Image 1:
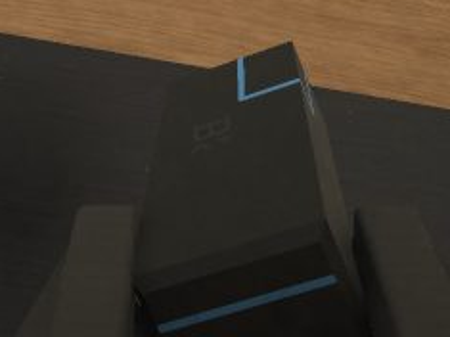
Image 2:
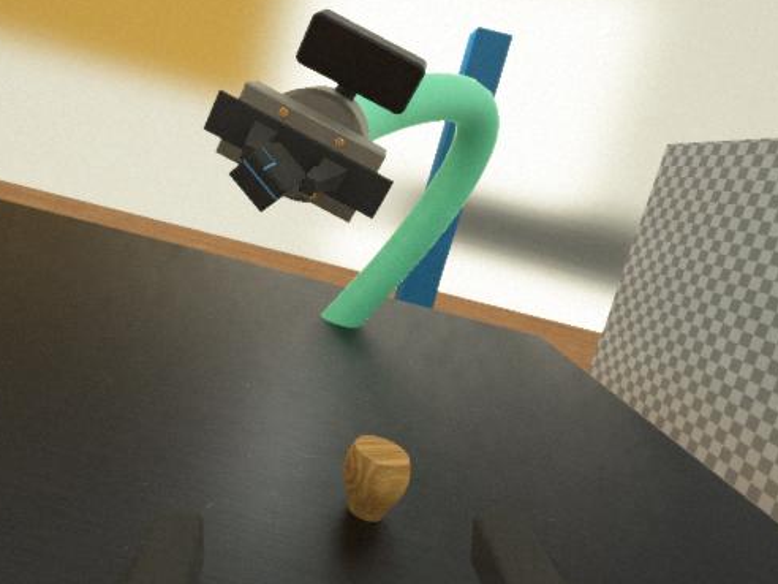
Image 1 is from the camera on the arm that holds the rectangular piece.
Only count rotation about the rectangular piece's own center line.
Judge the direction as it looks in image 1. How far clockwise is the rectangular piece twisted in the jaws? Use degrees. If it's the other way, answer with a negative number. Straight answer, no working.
-22
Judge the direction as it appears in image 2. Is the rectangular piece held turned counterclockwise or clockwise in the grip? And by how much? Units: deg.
Clockwise, 22°
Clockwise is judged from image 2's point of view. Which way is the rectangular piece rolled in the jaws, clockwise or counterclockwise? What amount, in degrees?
Clockwise, 22°
